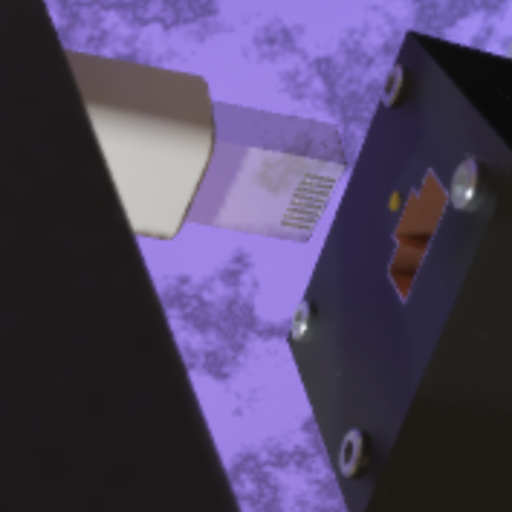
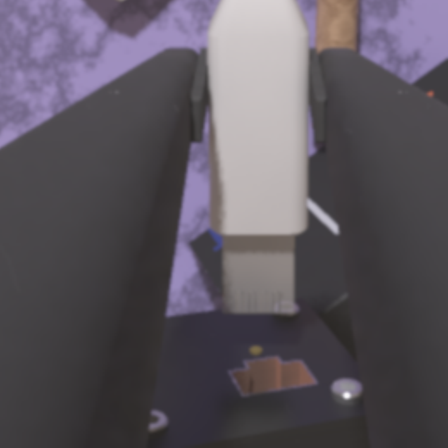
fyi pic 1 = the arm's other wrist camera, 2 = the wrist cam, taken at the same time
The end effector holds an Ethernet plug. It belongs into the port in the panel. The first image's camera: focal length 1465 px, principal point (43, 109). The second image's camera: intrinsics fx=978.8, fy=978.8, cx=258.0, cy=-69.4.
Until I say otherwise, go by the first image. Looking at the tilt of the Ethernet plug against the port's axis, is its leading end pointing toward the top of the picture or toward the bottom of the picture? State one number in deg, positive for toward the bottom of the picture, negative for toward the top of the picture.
-4

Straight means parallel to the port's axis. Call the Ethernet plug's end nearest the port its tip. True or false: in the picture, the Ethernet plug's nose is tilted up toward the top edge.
True

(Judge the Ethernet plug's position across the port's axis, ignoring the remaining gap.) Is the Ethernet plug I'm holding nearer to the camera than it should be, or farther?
It's farther than it should be.

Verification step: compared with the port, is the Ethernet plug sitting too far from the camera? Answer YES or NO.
YES

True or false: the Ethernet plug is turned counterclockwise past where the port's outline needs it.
False

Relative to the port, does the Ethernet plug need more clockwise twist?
No.

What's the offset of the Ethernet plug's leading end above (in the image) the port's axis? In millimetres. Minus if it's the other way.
2.6

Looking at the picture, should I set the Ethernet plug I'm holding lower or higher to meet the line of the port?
lower

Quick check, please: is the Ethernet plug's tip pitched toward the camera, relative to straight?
No
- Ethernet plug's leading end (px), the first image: (322, 184)
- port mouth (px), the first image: (417, 235)
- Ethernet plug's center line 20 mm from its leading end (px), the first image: (144, 151)
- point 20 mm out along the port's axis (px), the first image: (233, 187)
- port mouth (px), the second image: (272, 377)
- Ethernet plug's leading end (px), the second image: (258, 303)
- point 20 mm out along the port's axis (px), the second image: (275, 256)
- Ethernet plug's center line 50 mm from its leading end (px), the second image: (258, 13)
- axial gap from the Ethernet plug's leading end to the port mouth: 8.7 mm
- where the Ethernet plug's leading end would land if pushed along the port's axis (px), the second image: (257, 353)
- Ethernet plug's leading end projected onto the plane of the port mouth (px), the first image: (398, 204)
